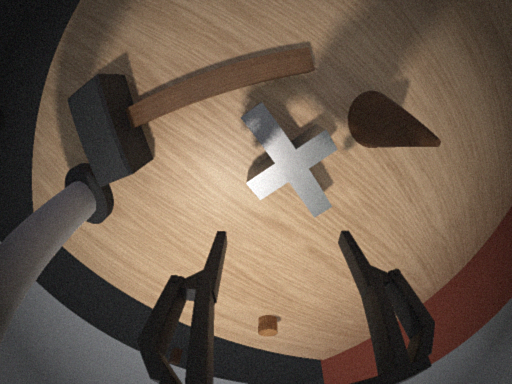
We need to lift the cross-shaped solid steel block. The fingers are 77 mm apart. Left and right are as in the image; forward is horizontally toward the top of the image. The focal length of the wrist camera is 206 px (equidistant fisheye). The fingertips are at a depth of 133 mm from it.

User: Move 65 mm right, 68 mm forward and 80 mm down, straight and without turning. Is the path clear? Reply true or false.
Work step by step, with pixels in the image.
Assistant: Path of the gripper's tip: [285, 238] to [346, 122]
Height above the table: 101 mm to 20 mm
After 95 mm, a finger hits the wooden cone at [380, 140].
Answer: false

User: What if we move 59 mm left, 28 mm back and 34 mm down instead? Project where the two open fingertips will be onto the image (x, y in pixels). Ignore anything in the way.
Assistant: [172, 235] and [255, 238]

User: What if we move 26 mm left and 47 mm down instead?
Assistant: [204, 202] and [293, 204]

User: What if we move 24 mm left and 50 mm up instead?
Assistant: [168, 296] and [323, 301]

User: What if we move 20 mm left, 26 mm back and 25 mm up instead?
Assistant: [196, 289] and [313, 291]

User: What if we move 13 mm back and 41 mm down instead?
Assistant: [234, 219] and [321, 219]

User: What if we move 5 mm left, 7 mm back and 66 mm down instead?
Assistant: [231, 199] and [311, 200]

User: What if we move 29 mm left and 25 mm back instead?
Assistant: [192, 261] and [295, 264]

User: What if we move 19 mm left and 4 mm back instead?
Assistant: [200, 241] and [312, 242]
